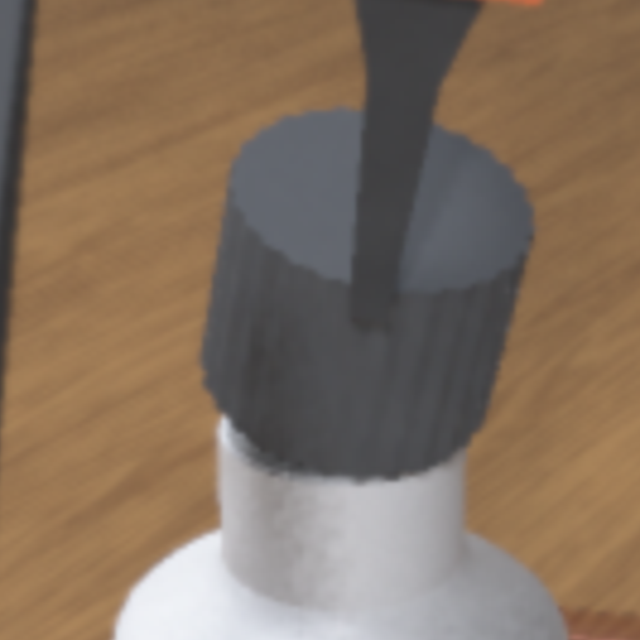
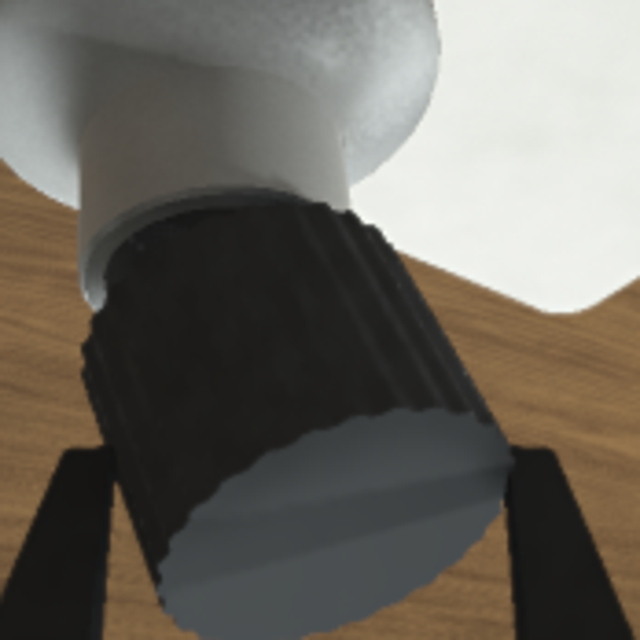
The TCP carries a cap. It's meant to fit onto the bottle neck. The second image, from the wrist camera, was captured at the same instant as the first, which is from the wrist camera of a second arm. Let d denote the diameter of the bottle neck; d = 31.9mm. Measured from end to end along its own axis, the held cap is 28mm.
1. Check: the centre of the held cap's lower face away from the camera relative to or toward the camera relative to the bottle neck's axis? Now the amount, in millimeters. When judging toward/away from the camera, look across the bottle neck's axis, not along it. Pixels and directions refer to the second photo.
Toward, 0.4 mm
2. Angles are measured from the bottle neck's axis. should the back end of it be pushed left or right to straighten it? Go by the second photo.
left
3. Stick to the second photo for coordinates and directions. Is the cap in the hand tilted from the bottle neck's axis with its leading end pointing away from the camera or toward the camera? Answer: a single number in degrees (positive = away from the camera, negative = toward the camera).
10
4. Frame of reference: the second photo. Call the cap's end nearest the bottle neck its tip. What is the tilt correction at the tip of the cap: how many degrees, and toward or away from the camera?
10° toward the camera
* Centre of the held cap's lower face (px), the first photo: [345, 375]
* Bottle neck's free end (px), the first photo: [343, 422]
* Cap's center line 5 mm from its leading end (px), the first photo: [351, 345]
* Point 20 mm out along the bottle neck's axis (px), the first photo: [344, 279]
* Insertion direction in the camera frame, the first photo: [-0.01, 0.96, 0.29]
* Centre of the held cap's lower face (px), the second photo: [245, 332]
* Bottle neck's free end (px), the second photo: [219, 277]
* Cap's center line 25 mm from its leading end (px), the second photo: [328, 510]
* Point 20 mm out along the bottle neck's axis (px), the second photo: [231, 434]
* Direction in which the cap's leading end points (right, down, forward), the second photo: [-0.35, -0.78, 0.52]
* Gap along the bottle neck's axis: 7.9 mm
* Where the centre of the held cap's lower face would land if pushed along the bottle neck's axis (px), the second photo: [240, 273]
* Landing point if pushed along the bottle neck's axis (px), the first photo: [345, 431]
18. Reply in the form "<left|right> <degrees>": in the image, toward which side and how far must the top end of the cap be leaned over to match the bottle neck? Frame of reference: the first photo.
left 9
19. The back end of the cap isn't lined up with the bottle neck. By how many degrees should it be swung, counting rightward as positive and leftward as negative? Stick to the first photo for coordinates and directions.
-9°
